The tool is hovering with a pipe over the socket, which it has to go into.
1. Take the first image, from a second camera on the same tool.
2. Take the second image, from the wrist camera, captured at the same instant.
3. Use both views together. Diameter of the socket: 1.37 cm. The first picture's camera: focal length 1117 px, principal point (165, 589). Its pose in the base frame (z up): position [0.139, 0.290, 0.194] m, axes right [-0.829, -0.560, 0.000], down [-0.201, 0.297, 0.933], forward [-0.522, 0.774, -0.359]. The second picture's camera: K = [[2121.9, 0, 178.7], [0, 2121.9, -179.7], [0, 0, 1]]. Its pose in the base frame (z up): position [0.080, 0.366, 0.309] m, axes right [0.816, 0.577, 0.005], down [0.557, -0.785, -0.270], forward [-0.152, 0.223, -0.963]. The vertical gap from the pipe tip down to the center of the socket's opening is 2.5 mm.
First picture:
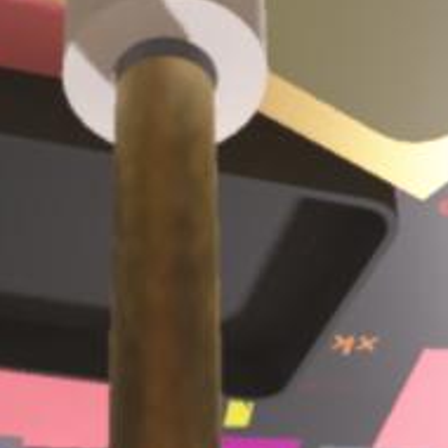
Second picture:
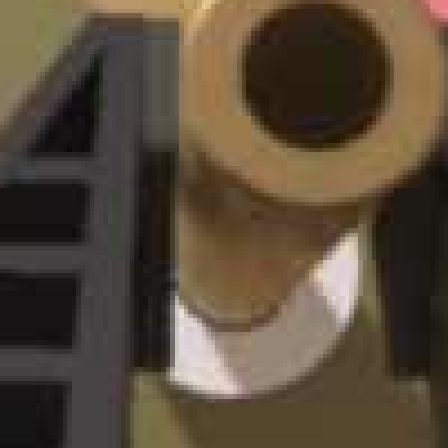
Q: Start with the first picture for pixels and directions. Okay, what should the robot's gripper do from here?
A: It's lined up and straight, so slide it straight in.
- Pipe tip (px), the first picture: (165, 96)
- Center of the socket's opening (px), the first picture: (165, 80)
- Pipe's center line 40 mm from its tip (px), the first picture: (165, 363)
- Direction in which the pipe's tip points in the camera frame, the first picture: [0.00, -0.93, 0.36]
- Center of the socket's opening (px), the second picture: (234, 265)
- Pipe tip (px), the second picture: (235, 261)
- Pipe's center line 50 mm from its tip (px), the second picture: (253, 218)
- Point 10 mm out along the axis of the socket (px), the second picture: (237, 258)
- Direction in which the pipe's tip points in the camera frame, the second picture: [0.00, 0.27, 0.96]
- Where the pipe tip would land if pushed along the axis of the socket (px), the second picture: (234, 262)
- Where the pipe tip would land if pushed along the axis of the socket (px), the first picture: (165, 81)
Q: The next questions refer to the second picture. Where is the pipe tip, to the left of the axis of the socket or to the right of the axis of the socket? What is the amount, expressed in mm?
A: 0.0 mm
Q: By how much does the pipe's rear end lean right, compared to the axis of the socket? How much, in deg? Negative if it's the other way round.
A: 0
